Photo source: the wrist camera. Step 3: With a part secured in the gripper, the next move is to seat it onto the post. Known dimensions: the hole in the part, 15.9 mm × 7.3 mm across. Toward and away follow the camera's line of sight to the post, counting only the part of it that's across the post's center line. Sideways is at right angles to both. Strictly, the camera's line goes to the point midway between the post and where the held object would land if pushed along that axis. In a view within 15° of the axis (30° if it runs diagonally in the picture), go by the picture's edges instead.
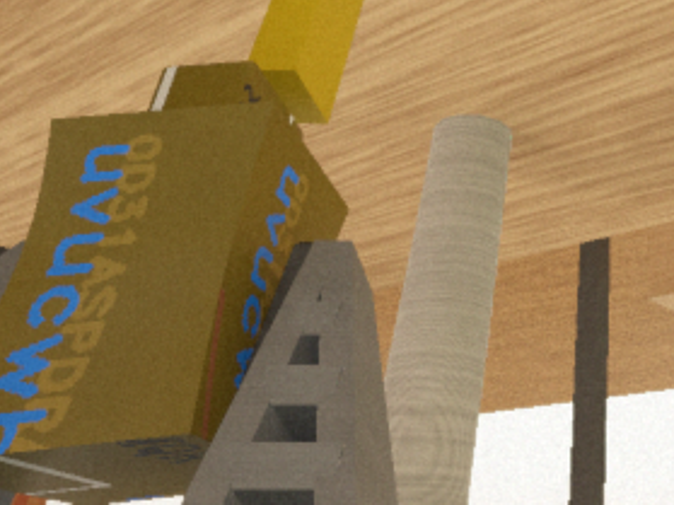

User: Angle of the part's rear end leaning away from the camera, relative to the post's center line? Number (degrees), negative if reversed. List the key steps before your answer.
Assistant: Leading end at (238, 102)
30 mm back along its center line: (167, 346)
If it were straight, that would be at (144, 349)
The difference has a component of 3.9 px toward the camera
At about 1.99 px/mm, that's 3.9 / 1.99 = 2.0 mm
Its rear end leans asin(2.0 / 30) = 4° that way, so its leading end points away from the camera
Final answer: -4

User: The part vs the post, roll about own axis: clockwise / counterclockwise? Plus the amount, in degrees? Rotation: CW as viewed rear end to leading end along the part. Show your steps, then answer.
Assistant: Across its leading end, its midline runs from (195, 106) to (282, 98)
Matched to the post, that would run from (194, 105) to (282, 99)
So it's rolled about 1° counterclockwise
Final answer: 1 deg counterclockwise

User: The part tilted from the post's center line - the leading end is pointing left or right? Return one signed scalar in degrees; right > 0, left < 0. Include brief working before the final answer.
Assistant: Leading end at (238, 102)
30 mm back along its center line: (167, 346)
If it were straight, that would be at (144, 349)
The difference has a component of 21.4 px right
At about 10.12 px/mm, that's 21.4 / 10.12 = 2.1 mm
Its rear end leans asin(2.1 / 30) = 4° that way, so its leading end points left
Final answer: -4

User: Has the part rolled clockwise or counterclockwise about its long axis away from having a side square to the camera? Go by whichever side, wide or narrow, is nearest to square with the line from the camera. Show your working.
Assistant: Across its leading end, its midline runs from (195, 106) to (282, 98)
Square to the camera, that would run from (191, 95) to (283, 109)
So it's rolled about 28° counterclockwise
Final answer: counterclockwise

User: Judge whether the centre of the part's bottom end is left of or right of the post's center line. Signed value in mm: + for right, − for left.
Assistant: -5.9

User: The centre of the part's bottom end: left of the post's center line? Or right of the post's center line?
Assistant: left

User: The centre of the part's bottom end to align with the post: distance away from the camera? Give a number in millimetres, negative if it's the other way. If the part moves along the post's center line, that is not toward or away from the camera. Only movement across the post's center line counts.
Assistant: 1.3

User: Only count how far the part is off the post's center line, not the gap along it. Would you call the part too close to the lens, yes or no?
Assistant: Yes

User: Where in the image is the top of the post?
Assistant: (288, 98)

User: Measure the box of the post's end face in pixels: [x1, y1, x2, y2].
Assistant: [243, 70, 328, 123]

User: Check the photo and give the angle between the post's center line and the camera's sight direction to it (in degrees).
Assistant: 64

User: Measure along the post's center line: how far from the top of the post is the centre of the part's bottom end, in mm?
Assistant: 2.7 mm

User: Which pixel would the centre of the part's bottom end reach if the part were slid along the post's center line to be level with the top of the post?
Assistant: (245, 84)

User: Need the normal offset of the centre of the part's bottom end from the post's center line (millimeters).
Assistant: 6.1
